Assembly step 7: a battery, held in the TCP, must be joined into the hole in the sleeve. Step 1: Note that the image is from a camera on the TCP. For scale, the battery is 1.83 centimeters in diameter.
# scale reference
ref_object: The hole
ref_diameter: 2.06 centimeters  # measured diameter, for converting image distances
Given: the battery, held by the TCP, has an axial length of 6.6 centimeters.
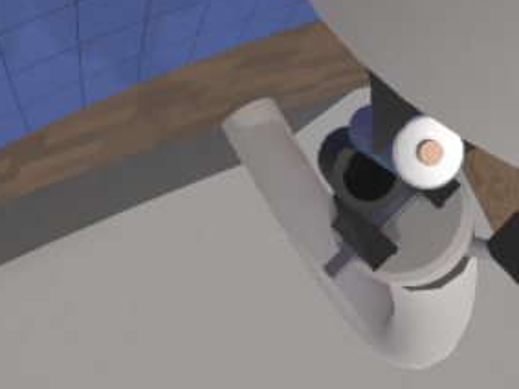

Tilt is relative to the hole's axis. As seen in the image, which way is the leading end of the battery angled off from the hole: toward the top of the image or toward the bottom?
bottom

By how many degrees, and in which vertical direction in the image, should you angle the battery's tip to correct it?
3.2° up

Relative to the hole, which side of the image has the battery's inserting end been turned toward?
Right

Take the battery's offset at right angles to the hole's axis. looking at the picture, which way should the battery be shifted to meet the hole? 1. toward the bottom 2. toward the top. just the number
1
